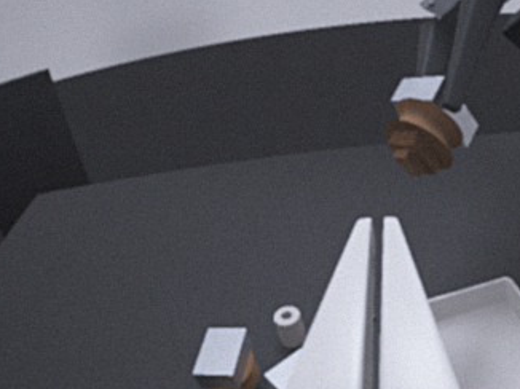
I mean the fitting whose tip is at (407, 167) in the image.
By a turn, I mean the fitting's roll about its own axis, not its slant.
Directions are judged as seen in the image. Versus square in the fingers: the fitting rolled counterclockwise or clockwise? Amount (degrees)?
clockwise, 28°

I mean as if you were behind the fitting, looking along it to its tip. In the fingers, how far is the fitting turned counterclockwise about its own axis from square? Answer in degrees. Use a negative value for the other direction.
28

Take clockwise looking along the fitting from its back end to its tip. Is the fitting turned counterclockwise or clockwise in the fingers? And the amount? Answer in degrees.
counterclockwise, 28°
